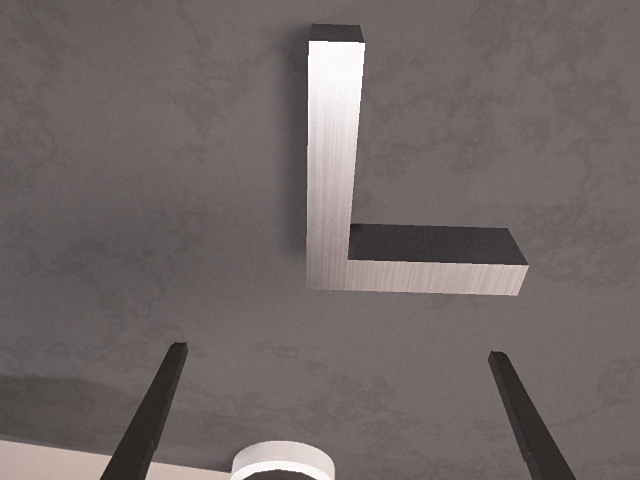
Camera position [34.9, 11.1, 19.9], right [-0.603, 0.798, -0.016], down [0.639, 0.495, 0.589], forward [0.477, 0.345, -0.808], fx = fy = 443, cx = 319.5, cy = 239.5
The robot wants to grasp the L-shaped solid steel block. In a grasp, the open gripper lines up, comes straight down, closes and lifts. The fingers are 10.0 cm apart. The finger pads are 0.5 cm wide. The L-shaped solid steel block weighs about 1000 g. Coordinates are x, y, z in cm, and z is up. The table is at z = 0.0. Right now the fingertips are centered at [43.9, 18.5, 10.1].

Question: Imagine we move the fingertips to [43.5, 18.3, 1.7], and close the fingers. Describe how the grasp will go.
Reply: It's held firmly, and lifts cleanly.

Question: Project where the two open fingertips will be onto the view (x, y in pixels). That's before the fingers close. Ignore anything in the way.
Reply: [233, 203] and [441, 209]

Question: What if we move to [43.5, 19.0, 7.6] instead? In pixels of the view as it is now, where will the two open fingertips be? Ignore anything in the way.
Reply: [222, 295] and [487, 303]

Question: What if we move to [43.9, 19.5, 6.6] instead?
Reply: [233, 288] and [480, 295]
